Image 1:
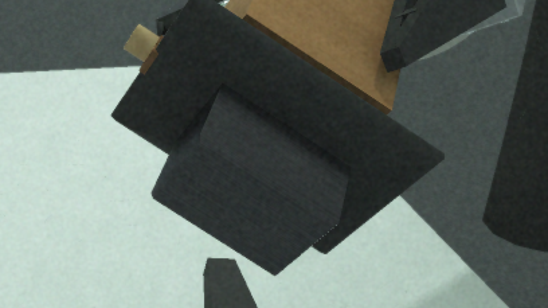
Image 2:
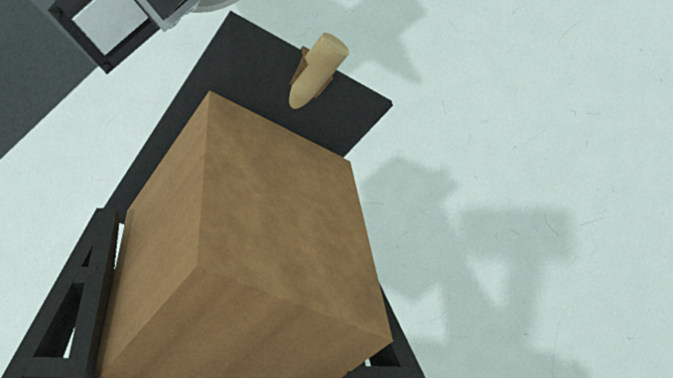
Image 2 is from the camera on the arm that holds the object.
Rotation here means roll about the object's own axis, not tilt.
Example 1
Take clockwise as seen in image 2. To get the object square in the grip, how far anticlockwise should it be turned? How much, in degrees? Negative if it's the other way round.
29

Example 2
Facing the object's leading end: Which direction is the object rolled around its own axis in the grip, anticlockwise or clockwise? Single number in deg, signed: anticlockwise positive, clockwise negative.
29

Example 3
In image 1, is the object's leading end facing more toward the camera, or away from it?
Toward
